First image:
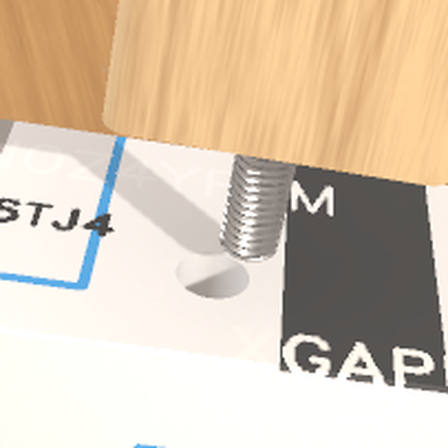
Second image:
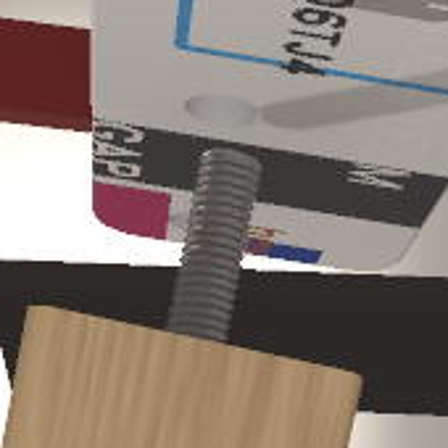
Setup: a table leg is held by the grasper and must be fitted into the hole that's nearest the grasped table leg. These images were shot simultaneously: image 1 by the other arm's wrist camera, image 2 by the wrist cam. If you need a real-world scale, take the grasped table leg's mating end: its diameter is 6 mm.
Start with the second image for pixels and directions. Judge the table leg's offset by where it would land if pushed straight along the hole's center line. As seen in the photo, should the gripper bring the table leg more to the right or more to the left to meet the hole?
It should bring it more to the left.
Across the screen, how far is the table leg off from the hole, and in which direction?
1.4 mm to the right
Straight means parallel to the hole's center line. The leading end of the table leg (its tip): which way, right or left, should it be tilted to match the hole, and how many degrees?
Left, 3°
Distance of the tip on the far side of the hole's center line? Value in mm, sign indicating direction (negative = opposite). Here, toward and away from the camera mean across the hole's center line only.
+3.1
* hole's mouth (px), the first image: (212, 275)
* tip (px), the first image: (248, 243)
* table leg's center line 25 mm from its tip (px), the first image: (293, 26)
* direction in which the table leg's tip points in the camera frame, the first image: [-0.19, 0.82, 0.54]
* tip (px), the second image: (232, 160)
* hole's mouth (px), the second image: (223, 111)
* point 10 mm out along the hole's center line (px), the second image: (208, 216)
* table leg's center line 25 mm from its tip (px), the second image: (179, 418)
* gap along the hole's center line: 3.3 mm
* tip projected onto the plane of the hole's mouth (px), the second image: (236, 126)
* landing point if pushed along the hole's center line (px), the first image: (243, 270)
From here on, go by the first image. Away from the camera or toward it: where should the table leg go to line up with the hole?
Toward it
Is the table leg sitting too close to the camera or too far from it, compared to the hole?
Too far
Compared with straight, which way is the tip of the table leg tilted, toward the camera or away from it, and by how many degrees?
Away from the camera, 3°
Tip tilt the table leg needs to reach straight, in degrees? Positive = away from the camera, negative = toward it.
-3°
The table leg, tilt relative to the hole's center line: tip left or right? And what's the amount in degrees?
left, 1°
